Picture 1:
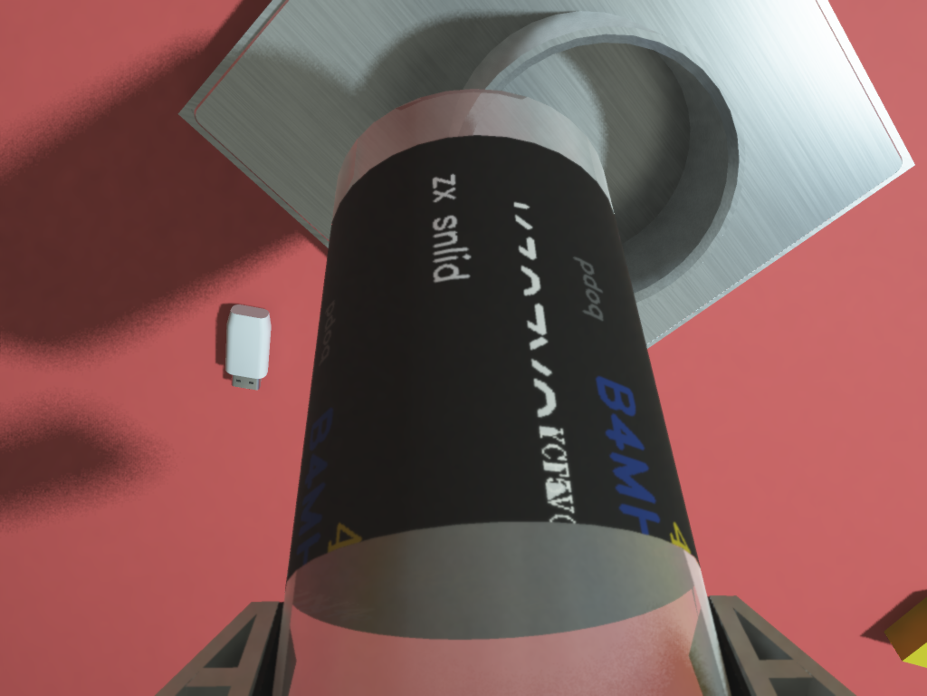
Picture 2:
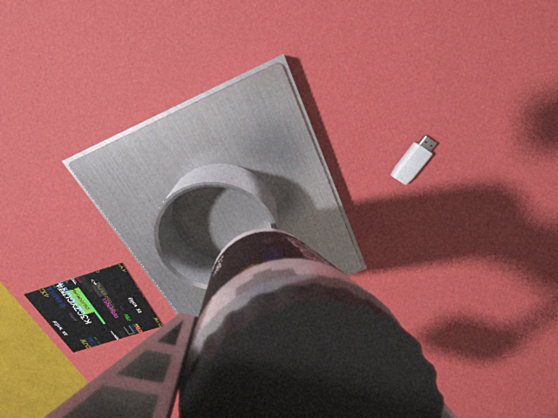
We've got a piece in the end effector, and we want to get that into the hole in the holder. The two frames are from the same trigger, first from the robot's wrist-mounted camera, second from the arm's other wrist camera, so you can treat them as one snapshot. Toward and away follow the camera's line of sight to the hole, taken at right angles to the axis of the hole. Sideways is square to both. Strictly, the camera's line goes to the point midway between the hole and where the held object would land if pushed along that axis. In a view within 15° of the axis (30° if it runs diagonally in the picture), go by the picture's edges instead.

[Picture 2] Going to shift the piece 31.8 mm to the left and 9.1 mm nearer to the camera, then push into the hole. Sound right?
No. Swing the piece's rear end 2° to the left and 22° further from the camera, pivoting on its leading end. Then make that move, and slide it straight in.

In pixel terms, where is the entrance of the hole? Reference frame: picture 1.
x=595, y=190

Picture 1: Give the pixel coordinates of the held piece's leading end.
x=470, y=204

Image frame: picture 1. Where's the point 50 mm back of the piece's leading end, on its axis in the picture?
x=481, y=390

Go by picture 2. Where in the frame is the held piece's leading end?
x=265, y=280

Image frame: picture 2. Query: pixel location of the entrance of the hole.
x=215, y=241

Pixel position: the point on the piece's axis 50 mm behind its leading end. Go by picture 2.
x=275, y=312

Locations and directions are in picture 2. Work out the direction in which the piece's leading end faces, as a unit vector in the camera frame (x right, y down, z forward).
[-0.14, -0.06, 0.99]

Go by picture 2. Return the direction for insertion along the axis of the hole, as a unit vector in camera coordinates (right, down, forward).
[-0.04, -0.42, 0.91]

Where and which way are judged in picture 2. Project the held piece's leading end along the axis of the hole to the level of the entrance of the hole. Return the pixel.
x=265, y=260

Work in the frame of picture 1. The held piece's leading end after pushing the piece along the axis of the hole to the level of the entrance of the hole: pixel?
x=468, y=175

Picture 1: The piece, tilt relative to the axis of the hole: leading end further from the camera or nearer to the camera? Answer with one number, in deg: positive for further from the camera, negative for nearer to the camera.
-21

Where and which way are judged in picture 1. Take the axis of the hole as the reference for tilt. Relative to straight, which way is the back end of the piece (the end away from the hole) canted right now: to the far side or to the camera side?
Far side
